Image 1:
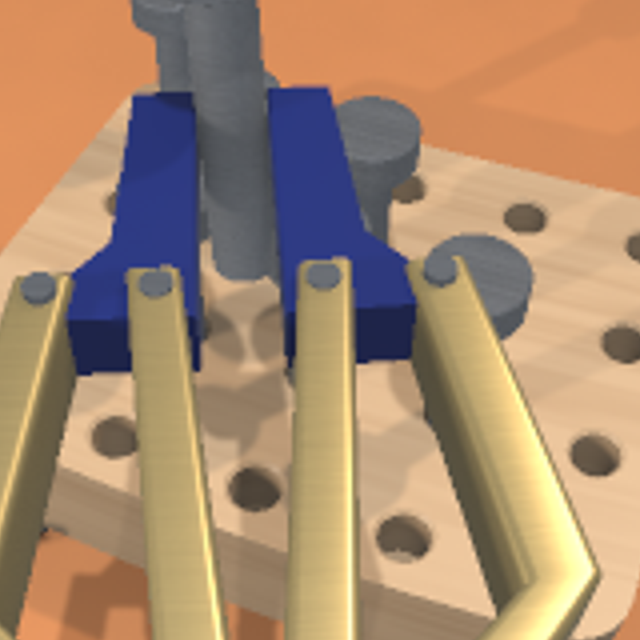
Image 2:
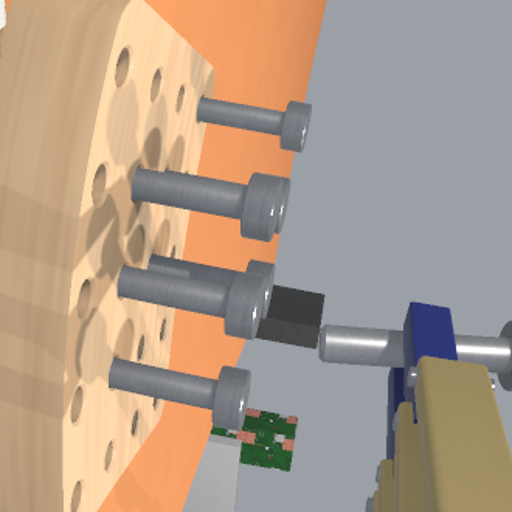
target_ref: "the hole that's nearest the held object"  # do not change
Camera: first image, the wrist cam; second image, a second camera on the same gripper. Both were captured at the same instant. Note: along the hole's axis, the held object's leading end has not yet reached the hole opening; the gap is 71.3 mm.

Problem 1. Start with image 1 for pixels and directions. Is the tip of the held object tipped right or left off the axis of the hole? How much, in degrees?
2° right
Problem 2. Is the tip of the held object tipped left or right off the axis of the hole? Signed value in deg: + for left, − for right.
-2
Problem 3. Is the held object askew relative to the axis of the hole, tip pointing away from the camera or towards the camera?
towards
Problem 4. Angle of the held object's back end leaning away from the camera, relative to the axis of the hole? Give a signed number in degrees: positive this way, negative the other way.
6
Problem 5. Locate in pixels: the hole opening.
(255, 486)
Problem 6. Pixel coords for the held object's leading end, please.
(246, 265)
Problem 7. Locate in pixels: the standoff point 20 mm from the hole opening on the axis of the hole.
(253, 436)
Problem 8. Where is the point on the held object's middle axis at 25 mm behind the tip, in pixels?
(234, 150)
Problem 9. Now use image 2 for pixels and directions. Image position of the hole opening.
(86, 299)
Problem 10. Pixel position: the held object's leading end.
(319, 342)
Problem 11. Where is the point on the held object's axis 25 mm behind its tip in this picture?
(404, 349)
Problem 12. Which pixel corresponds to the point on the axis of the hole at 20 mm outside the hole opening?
(147, 312)
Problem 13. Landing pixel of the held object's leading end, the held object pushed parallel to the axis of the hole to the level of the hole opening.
(88, 296)
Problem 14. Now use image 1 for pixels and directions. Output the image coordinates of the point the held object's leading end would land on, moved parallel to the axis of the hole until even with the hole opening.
(254, 480)
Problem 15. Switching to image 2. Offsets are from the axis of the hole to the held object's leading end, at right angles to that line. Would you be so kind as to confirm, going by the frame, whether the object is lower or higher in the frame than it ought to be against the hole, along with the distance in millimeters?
Higher, 1.1 mm
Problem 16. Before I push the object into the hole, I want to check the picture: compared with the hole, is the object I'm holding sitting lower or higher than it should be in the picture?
higher
